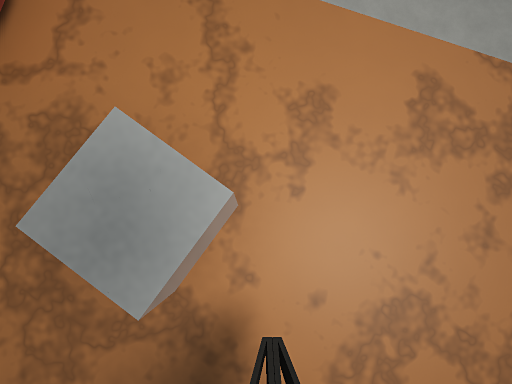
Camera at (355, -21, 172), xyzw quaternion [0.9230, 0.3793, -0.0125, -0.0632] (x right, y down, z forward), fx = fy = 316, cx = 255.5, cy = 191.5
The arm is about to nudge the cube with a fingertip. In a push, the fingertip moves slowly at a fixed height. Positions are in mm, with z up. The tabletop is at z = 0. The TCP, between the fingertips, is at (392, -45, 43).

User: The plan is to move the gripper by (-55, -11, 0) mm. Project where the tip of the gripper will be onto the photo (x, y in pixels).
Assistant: (153, 264)

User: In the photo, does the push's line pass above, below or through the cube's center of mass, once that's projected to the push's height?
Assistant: Below it

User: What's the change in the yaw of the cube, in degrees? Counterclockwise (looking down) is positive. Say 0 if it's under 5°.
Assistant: -11
